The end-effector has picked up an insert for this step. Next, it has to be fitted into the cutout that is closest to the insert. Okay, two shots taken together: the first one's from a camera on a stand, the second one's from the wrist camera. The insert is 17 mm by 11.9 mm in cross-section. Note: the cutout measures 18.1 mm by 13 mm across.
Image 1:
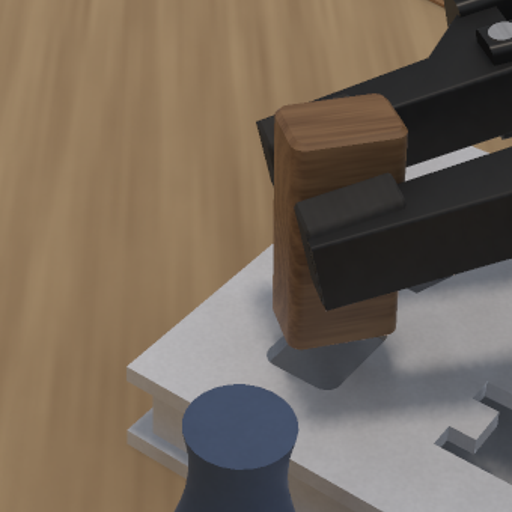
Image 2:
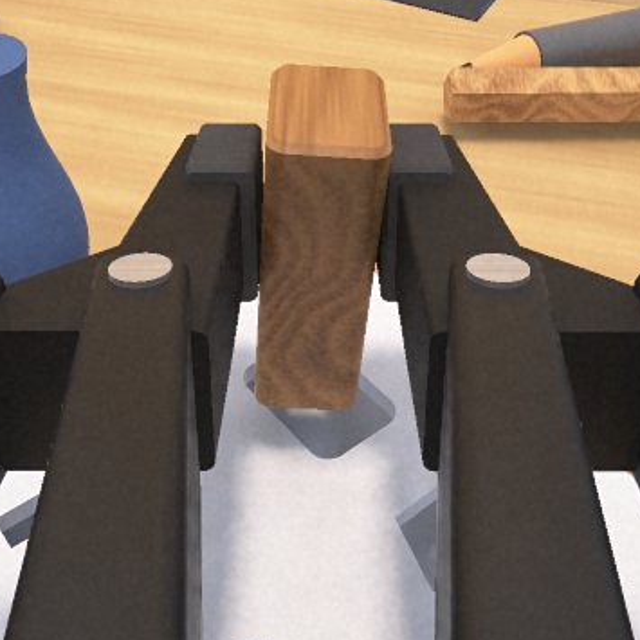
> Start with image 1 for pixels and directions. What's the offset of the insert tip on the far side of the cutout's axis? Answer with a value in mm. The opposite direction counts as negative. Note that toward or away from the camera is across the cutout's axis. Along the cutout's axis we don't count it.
-2
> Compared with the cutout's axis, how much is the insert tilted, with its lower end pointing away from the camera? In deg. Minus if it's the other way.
-1.5
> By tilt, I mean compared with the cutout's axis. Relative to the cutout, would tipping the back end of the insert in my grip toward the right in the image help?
Yes
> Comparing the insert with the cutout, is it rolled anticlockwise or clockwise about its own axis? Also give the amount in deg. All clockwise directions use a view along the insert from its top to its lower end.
39.5 degrees clockwise
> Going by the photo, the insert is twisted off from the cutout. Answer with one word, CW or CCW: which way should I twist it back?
CCW
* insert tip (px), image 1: (333, 321)
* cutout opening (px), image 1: (327, 343)
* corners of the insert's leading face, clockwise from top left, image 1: (275, 308), (371, 292), (393, 334), (294, 351)
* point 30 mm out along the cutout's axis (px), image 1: (341, 186)
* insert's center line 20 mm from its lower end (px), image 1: (337, 212)
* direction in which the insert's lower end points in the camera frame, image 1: [0.00, 0.88, 0.47]
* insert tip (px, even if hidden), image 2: (305, 359)
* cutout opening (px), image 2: (318, 393)
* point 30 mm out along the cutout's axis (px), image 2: (327, 206)
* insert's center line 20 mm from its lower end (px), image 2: (317, 231)
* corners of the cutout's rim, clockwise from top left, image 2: (234, 374), (313, 329), (405, 412), (324, 466)
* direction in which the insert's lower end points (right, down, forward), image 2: [-0.07, 0.80, 0.60]
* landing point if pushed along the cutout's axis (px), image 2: (304, 392)
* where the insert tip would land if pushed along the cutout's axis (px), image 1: (331, 351)
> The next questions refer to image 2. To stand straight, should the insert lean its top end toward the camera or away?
toward
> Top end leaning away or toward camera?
away
